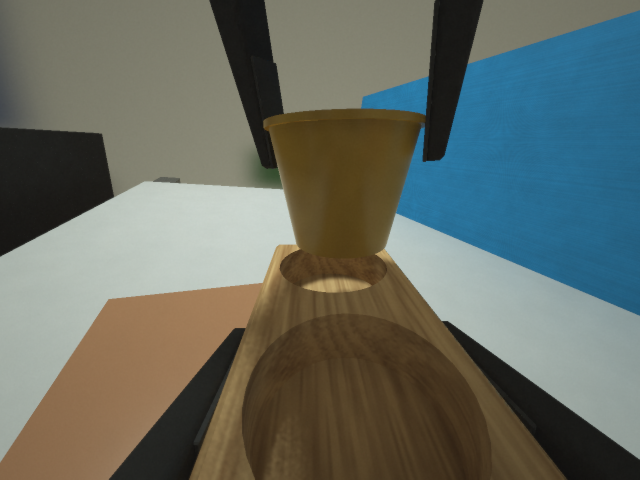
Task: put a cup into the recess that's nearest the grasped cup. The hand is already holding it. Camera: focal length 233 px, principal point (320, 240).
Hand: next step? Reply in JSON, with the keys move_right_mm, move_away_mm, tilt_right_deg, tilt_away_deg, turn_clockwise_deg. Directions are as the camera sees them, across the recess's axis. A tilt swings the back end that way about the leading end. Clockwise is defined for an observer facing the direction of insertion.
{"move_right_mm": -3.1, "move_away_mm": 2.2, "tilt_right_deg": 0, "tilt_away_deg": 0, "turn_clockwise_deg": 0}
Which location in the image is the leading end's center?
(340, 240)
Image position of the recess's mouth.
(332, 263)
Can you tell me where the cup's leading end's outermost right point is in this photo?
(385, 240)
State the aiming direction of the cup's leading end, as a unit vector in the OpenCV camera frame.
[0.01, 0.94, 0.34]
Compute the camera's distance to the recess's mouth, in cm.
10.1 cm
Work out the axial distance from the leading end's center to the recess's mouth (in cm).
1.2 cm
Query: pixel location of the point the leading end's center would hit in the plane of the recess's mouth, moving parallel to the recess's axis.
(339, 266)
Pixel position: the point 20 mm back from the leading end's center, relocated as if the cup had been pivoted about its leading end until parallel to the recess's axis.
(341, 189)
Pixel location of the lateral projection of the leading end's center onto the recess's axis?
(333, 238)
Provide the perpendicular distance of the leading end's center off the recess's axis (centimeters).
0.4 cm
